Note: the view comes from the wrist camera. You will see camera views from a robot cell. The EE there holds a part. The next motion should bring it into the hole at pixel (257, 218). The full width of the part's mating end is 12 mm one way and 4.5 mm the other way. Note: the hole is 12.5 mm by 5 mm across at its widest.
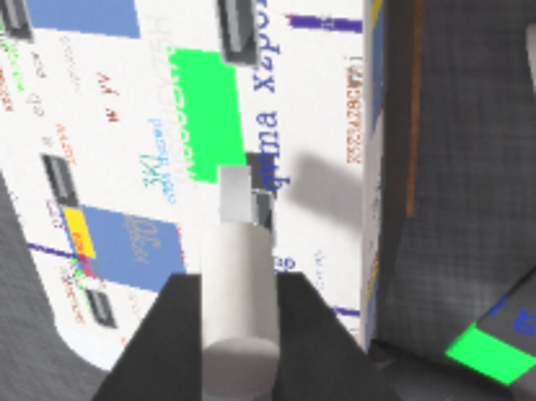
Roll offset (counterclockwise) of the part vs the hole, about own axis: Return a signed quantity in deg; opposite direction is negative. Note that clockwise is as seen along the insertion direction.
-8
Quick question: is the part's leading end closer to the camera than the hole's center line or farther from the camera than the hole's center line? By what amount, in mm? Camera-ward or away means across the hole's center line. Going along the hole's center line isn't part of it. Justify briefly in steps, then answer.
Tip at [232, 190], hole at [257, 218]
Gap along the axis ≈ 8.7 mm
Pushed straight in, it lands at [250, 153]
Its miss has a component of 57.0 px closer to the camera
Scale that way ≈ 4.23 px/mm
Offset = 57.0 / 4.23 = 13.5 mm
=> Closer, 13.5 mm
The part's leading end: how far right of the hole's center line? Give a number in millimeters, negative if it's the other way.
-5.4
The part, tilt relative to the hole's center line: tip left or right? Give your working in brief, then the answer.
Tip at [232, 190]
20 mm back along its center line: [237, 307]
If it were straight, that would be at [183, 292]
The difference has a component of 55.5 px right
At about 7.67 px/mm, that's 55.5 / 7.67 = 7.2 mm
Its rear end leans asin(7.2 / 20) = 21° that way, so its tip points left
=> Left
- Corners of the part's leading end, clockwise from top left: [218, 164], [249, 164], [246, 215], [216, 215]
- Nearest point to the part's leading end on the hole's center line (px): [241, 256]
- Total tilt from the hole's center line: 21°
